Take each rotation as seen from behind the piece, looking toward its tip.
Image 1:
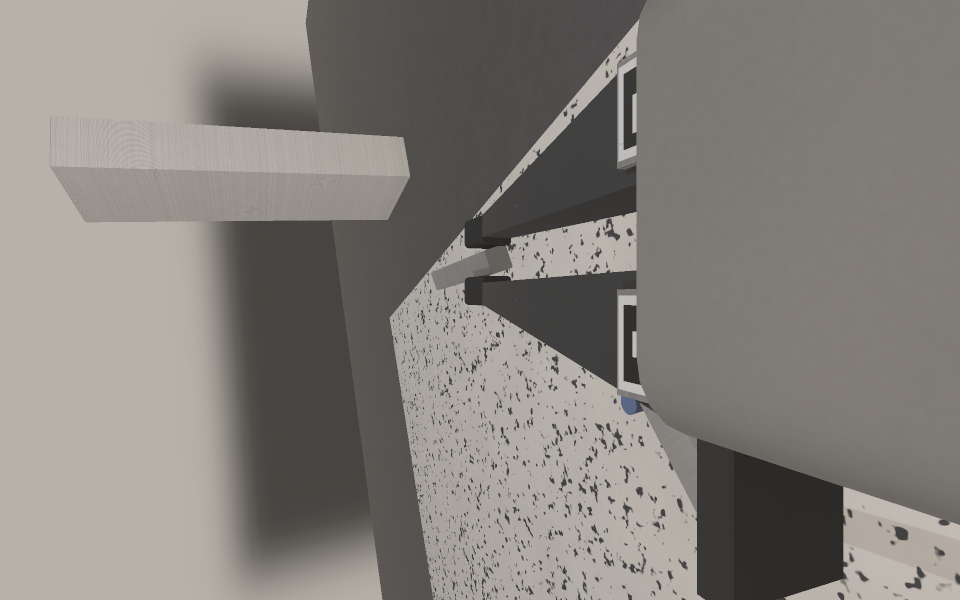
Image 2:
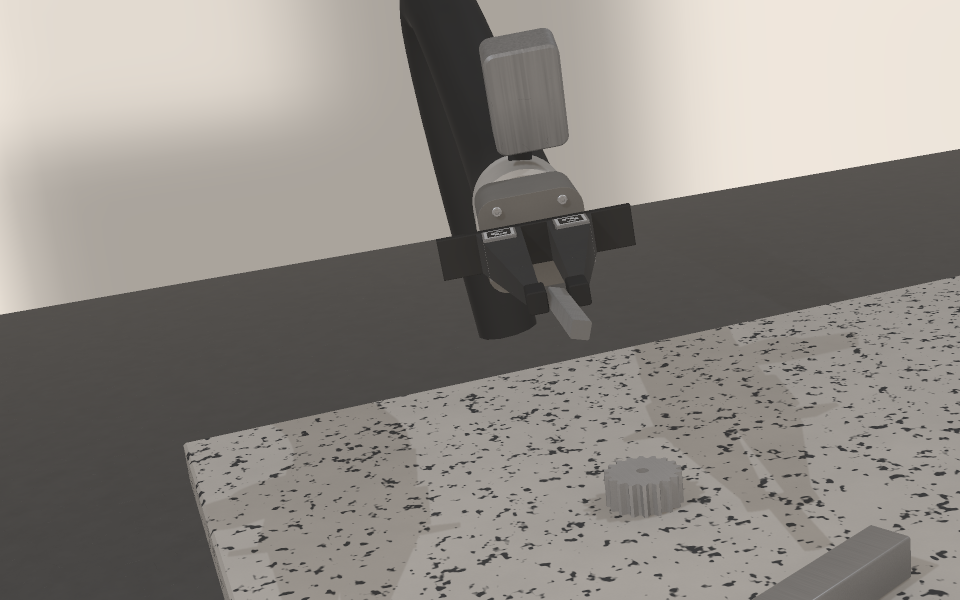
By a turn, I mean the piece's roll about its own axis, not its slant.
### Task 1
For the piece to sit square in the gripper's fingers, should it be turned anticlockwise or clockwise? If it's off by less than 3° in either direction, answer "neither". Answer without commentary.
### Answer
clockwise
